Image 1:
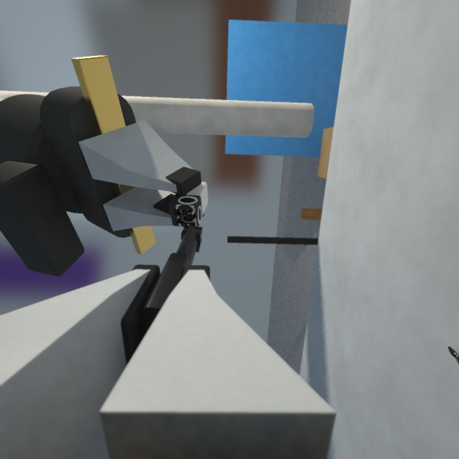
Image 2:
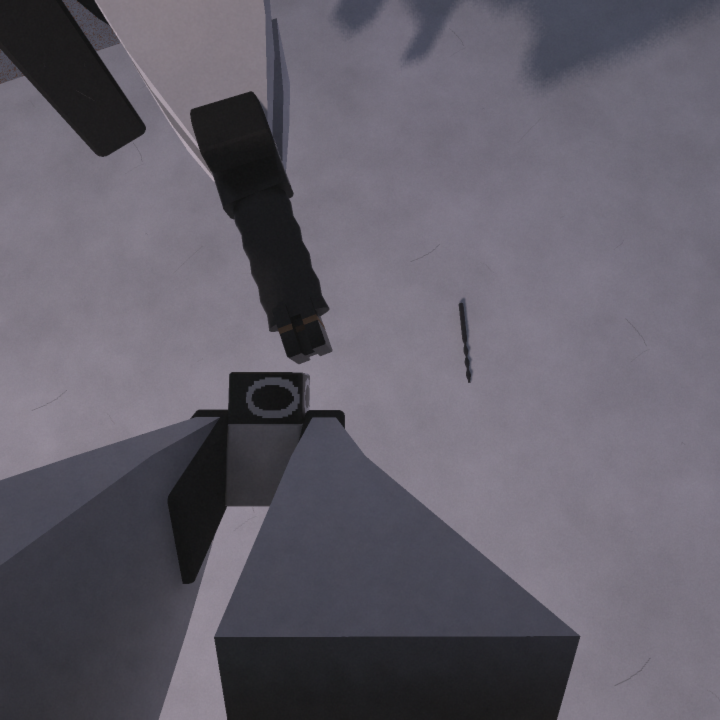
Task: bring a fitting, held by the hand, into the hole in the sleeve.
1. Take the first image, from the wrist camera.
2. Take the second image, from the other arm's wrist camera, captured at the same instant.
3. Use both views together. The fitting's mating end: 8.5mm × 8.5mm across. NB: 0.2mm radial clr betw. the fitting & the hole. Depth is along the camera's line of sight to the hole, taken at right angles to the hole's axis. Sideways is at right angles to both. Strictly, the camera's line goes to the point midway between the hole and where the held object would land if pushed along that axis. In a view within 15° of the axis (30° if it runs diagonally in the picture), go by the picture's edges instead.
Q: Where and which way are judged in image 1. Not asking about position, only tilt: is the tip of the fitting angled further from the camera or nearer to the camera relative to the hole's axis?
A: further
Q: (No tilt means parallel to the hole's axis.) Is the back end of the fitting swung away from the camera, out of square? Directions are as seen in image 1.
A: No
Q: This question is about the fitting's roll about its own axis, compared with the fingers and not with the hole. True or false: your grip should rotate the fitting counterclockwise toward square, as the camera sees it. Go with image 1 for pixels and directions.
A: True
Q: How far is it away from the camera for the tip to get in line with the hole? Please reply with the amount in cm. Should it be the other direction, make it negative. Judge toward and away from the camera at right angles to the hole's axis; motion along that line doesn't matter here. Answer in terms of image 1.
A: -0.43
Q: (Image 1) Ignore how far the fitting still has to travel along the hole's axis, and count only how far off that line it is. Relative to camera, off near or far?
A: Far
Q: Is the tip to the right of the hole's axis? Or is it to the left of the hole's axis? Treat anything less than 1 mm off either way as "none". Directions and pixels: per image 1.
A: right
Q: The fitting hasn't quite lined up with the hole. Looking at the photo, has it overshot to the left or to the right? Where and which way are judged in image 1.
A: It has overshot to the right.
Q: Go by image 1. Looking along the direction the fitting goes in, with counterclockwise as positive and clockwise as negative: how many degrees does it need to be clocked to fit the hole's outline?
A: 6°
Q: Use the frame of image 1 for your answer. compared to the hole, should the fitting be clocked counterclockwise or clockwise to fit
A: counterclockwise
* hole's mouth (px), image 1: (183,216)
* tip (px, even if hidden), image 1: (193,233)
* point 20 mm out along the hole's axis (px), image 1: (170,244)
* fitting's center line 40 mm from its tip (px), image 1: (178,275)
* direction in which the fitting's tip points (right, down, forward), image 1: [-0.01, -0.31, 0.95]
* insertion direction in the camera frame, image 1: [0.15, -0.61, 0.78]
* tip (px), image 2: (311,354)
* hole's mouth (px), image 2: (272,373)
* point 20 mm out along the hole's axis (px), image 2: (275,275)
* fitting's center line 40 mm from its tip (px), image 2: (259,200)
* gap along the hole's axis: 0.41 cm
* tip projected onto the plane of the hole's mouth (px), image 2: (311,373)
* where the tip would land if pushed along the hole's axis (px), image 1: (195,228)
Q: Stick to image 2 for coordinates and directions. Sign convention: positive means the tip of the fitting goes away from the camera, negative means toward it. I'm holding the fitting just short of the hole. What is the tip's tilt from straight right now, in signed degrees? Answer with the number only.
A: -12
